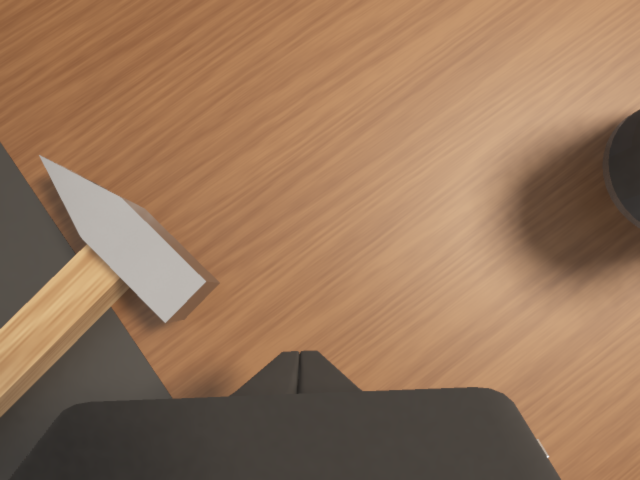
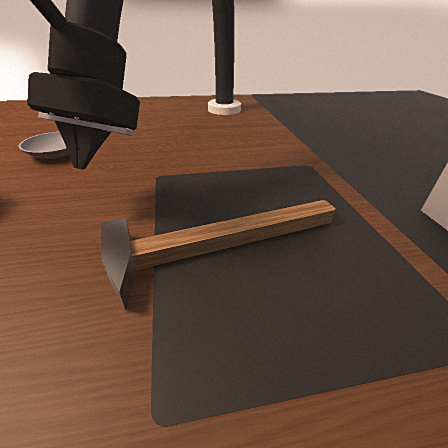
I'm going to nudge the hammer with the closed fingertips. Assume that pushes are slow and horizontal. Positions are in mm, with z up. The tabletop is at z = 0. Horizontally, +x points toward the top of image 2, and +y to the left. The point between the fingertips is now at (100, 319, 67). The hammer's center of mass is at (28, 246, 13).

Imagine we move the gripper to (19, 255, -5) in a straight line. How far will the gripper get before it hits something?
About 70 mm
